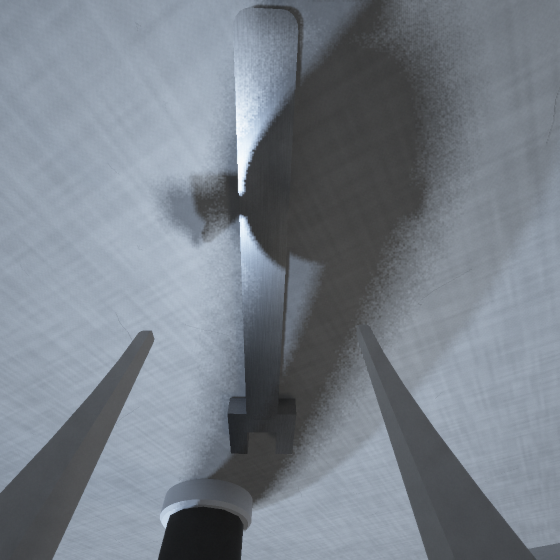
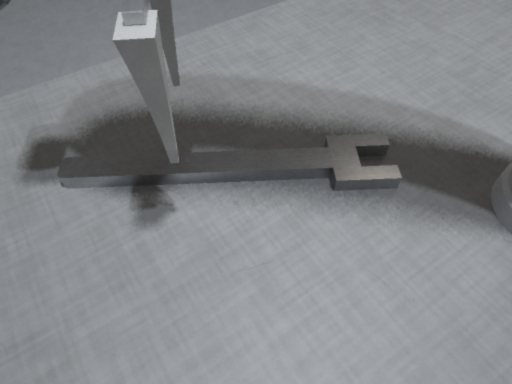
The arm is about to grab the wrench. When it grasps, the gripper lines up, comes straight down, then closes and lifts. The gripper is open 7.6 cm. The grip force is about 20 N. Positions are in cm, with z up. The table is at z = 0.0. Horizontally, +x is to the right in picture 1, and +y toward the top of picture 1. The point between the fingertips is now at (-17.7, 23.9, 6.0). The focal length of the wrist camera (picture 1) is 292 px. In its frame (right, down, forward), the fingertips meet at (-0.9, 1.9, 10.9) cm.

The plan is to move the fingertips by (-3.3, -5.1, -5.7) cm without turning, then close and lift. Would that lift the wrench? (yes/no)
no

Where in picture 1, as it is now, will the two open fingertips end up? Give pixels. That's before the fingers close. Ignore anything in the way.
(151, 335) and (271, 332)
